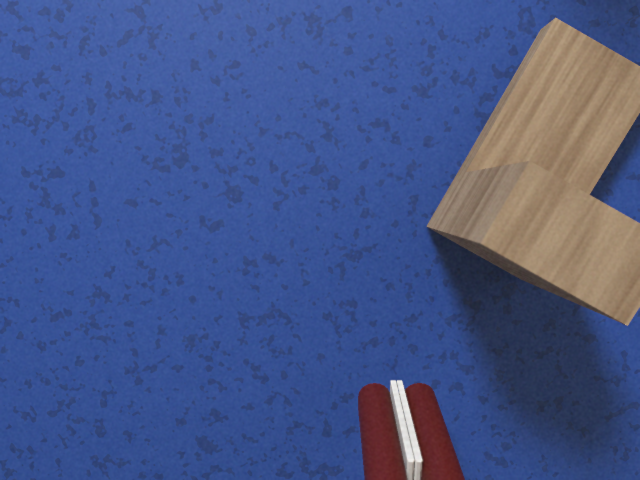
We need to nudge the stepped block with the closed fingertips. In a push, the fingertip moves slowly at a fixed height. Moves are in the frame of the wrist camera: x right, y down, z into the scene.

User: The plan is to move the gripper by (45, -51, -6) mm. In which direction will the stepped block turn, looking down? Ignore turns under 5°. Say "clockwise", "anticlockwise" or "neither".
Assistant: anticlockwise

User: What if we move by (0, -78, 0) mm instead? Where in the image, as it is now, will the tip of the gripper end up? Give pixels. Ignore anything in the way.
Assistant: (395, 141)

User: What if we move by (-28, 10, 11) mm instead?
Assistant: (303, 416)
